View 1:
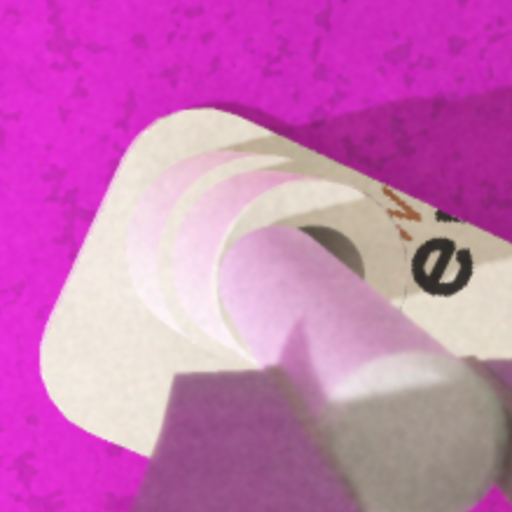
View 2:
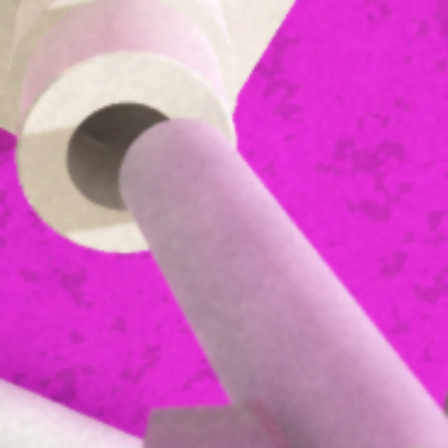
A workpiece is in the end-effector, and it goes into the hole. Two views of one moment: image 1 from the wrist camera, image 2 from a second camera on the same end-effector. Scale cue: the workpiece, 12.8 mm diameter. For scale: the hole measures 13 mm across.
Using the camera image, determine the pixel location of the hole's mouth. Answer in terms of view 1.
(311, 279)

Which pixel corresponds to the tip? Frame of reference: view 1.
(273, 278)

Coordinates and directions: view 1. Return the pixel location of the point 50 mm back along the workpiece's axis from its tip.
(363, 387)

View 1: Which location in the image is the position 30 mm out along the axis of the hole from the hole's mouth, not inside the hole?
(421, 319)

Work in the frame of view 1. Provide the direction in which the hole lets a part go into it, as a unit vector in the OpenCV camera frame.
[-0.08, -0.17, 0.98]

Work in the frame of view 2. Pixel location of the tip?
(175, 170)

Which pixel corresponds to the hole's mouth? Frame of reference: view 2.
(125, 157)

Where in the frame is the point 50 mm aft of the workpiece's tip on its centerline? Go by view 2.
(331, 410)

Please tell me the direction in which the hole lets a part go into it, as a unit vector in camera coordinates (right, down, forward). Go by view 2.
[0.10, -0.54, 0.84]

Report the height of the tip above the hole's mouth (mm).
2.0 mm

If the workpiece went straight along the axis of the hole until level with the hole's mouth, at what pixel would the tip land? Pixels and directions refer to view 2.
(174, 163)

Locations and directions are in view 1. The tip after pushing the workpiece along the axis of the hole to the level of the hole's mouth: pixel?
(267, 276)

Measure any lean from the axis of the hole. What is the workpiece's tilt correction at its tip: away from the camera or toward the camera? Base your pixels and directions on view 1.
The tip needs 8.6° toward the camera.

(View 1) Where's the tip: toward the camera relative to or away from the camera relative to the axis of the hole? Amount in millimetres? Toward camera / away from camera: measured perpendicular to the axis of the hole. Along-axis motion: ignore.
Toward, 5.2 mm

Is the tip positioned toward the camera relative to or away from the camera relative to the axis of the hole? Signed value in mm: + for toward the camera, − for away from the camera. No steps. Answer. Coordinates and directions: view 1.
+5.2

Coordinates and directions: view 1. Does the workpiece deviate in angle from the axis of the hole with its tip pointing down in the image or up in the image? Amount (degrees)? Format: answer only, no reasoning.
Up, 6.0°
